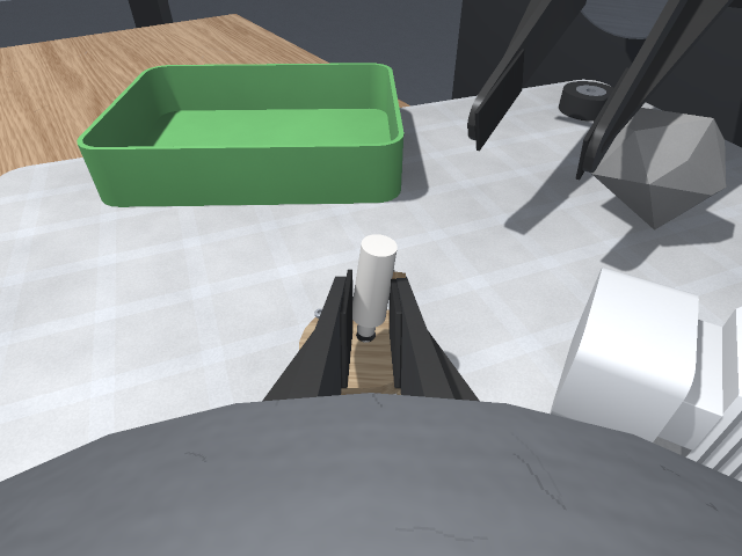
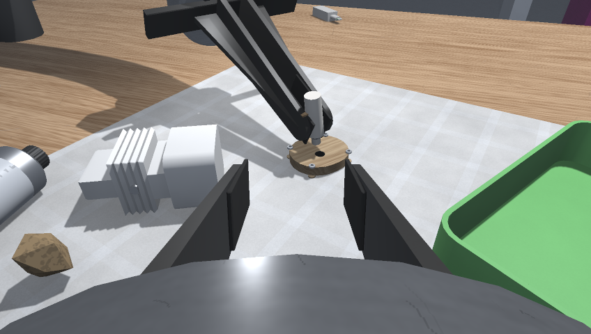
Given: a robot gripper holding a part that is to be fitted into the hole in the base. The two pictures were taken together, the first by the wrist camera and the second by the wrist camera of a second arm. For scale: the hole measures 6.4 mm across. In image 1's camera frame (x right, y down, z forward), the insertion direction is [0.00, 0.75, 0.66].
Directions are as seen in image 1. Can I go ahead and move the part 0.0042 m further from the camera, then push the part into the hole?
Not yet. Tilt the part's back end 7° to the left, pivoting on its tip. Then make that move, and push it straight in.
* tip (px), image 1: (365, 330)
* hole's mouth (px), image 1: (366, 334)
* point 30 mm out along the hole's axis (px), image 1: (365, 269)
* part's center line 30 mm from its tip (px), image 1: (376, 261)
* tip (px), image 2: (316, 142)
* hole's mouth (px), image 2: (319, 153)
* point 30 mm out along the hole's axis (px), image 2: (321, 114)
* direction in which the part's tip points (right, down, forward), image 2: [0.10, 0.76, 0.64]
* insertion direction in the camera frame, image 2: [0.01, 0.81, 0.59]
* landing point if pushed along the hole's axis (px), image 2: (316, 151)
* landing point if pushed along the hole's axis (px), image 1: (366, 343)

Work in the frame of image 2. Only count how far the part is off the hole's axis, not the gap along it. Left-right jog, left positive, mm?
-2.7 mm

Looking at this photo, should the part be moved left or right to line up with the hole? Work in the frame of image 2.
It should be moved right.

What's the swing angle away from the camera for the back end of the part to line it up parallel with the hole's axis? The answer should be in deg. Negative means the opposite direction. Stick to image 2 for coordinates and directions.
+4

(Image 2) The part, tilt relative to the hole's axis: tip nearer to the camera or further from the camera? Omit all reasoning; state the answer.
further

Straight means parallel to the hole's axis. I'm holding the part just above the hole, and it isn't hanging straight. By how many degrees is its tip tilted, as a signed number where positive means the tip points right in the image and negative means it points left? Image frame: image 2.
5°

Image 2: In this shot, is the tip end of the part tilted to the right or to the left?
It's tilted to the right.
